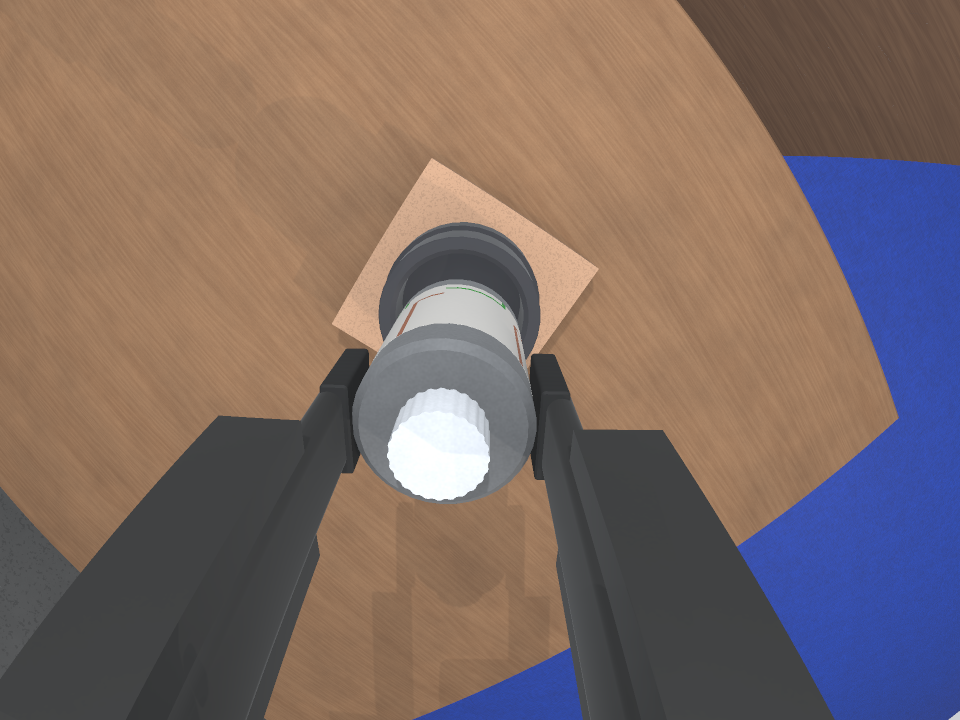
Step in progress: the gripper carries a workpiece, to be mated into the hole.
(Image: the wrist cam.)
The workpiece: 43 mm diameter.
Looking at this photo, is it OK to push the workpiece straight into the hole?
Yes. It's lined up and straight, so guide it straight in.
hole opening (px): (459, 318)
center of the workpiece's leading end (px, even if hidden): (457, 339)
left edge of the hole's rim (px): (395, 309)
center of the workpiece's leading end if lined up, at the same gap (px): (456, 338)
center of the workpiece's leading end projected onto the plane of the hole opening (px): (460, 319)
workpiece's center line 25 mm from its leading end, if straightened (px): (454, 364)
